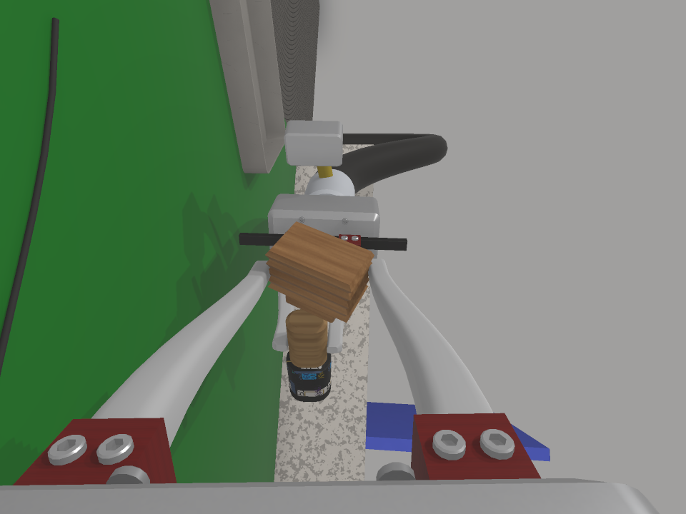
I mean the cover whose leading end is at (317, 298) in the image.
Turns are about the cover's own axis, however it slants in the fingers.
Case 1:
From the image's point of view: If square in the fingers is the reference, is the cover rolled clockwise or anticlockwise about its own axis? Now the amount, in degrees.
clockwise, 26 degrees
